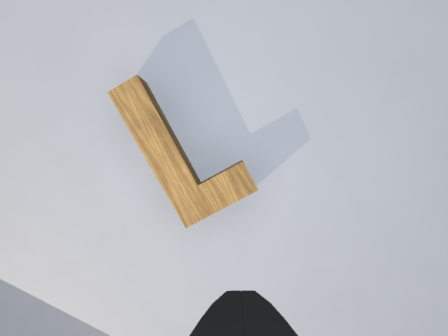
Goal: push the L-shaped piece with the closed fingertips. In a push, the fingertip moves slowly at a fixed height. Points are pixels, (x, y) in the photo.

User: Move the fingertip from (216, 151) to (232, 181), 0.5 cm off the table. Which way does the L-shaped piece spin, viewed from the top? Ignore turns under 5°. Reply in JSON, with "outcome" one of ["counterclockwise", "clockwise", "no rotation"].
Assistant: {"outcome": "clockwise"}

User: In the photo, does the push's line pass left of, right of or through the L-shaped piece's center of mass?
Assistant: Right of it

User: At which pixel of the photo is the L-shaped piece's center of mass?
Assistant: (182, 163)

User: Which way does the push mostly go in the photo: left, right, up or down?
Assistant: down
